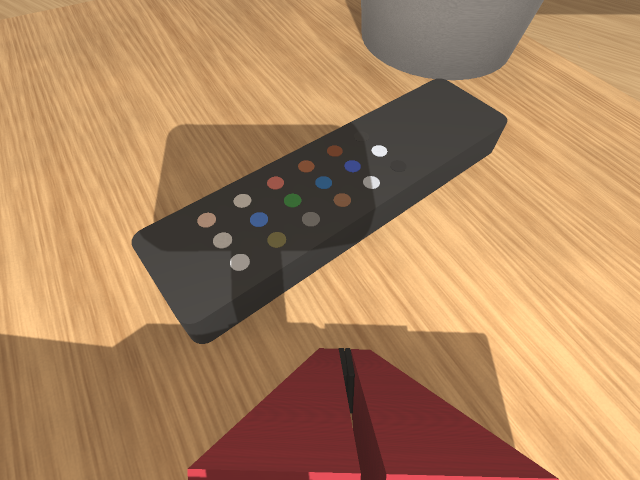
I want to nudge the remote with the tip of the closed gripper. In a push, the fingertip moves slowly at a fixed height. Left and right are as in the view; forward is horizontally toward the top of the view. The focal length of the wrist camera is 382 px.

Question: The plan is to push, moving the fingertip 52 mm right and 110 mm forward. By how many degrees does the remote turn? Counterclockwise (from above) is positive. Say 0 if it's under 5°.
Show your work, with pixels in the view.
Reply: The push goes from (343, 365) to (439, 147).
In the view, it goes mostly up.
The center of mass is at (343, 185). Projected to the push's height, it's at (343, 191).
The push's line passes right of the center of mass.
Pushing up, right of the center of mass, turns it counterclockwise.
Answer: 12

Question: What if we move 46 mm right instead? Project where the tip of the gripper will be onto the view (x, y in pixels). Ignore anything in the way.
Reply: (478, 366)
